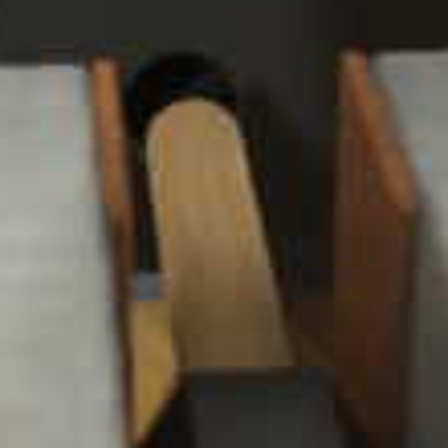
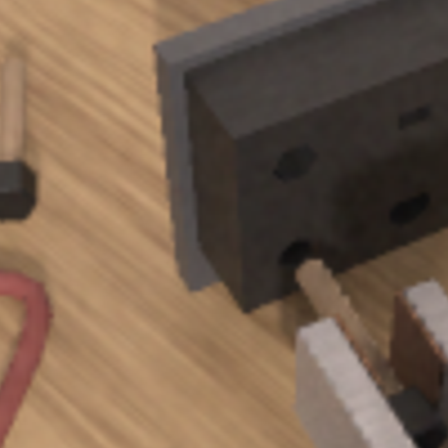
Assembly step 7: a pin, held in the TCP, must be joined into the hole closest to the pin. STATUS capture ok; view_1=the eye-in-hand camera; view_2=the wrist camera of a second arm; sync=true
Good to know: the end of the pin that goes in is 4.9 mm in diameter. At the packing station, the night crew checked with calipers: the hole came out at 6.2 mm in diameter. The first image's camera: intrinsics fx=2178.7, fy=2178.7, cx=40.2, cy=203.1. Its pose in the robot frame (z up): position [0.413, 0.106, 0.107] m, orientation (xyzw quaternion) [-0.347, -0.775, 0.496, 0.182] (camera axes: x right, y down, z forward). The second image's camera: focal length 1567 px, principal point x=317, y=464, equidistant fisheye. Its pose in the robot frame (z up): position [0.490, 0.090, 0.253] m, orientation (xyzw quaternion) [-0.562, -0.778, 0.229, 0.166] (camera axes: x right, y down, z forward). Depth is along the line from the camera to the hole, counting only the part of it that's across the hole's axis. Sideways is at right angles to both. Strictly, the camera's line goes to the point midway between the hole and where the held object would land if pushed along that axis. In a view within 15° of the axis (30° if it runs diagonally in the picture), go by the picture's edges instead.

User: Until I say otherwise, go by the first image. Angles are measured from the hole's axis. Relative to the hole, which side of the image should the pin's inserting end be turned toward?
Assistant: Left
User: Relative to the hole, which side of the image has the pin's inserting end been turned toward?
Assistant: Right
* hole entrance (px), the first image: x=180, y=110
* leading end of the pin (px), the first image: x=193, y=143
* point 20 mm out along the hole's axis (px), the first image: x=232, y=287
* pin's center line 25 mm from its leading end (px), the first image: x=239, y=395
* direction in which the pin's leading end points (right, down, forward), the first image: [-0.01, -0.45, 0.89]
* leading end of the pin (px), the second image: x=309, y=270
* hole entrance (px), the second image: x=296, y=254
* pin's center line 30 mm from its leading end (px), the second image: x=397, y=407
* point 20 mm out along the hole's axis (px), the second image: x=358, y=339
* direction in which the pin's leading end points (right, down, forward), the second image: [-0.45, -0.75, 0.48]
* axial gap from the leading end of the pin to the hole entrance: 3.9 mm
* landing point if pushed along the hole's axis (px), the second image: x=297, y=254
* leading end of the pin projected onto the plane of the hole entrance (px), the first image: x=184, y=112
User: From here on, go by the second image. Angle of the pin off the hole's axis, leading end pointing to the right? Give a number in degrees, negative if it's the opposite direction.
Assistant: 2
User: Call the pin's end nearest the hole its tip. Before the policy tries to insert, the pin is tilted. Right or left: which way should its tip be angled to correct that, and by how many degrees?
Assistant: Left, 2 degrees
